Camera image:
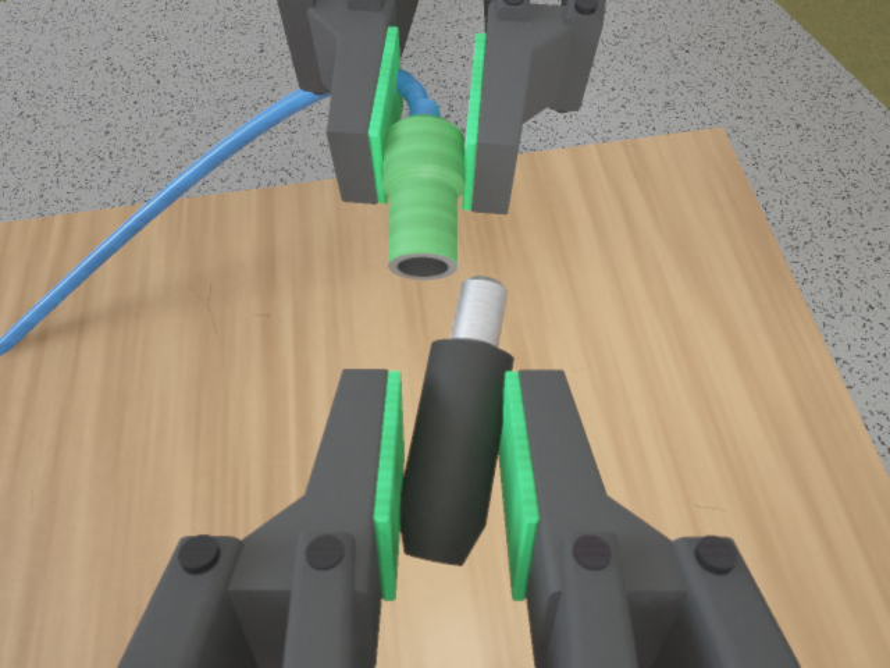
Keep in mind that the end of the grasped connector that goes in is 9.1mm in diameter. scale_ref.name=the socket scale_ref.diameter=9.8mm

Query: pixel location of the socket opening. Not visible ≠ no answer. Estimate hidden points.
[422, 267]
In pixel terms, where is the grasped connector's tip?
[485, 282]
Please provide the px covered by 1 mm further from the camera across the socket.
2.1
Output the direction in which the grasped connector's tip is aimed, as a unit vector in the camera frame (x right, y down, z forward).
[0.19, -0.94, 0.27]
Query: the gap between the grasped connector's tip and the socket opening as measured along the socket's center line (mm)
2.6 mm
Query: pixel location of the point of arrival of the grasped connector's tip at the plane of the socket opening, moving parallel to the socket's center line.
[485, 269]
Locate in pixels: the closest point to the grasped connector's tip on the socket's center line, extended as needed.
[422, 279]
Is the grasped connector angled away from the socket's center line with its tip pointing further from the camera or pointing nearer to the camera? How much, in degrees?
0°
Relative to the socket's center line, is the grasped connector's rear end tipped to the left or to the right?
Left
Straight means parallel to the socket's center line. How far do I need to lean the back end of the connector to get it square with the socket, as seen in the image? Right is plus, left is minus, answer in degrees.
11°
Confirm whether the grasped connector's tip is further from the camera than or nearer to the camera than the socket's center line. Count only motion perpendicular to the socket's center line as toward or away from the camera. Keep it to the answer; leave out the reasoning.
Further
